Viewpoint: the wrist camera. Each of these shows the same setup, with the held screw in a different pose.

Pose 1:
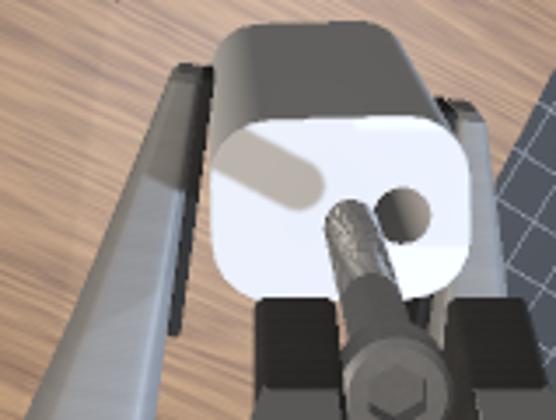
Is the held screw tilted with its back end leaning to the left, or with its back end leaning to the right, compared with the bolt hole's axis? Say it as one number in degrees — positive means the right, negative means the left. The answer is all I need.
0
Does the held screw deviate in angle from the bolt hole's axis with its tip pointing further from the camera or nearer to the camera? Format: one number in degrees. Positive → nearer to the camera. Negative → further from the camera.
0

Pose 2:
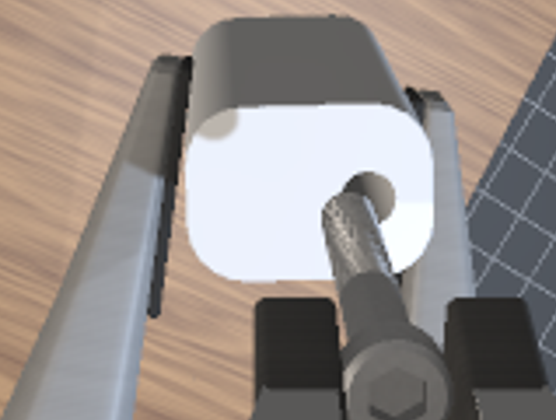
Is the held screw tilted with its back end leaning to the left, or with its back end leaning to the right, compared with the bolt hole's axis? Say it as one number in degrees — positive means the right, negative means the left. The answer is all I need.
0
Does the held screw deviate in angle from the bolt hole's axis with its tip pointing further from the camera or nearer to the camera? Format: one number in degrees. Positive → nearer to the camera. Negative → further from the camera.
+1

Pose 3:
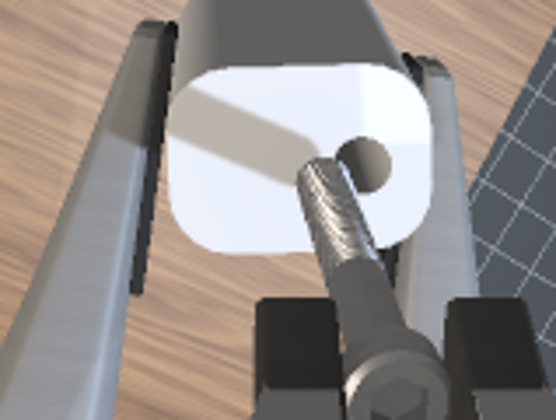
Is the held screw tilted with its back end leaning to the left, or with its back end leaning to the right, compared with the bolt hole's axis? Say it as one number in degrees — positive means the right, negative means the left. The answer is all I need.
+2
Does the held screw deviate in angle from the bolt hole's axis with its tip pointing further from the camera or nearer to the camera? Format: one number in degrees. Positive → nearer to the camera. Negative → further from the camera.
+9
